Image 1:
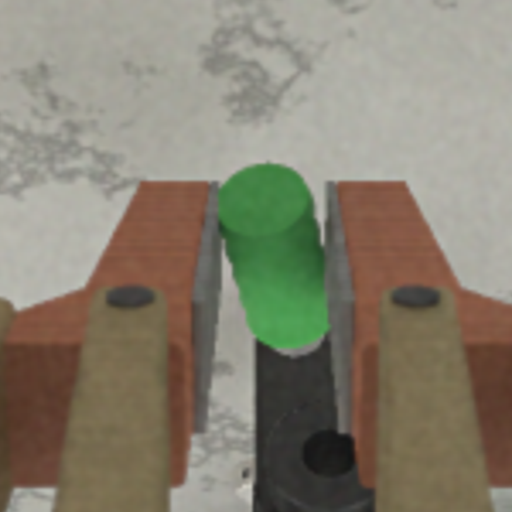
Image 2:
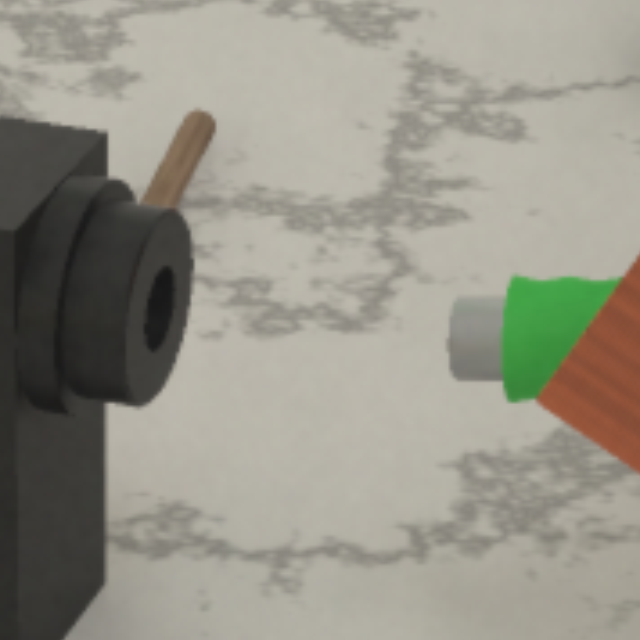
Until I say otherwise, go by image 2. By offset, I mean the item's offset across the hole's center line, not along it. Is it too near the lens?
No
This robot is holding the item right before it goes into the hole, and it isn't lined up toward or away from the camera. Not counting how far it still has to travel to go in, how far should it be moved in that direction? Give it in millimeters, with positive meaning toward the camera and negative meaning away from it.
+3 mm
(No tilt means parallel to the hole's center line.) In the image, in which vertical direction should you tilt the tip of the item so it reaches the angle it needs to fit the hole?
Up
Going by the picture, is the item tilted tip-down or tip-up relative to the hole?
tip-down
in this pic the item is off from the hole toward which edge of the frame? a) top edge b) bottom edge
a
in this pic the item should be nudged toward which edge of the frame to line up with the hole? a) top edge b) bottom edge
b
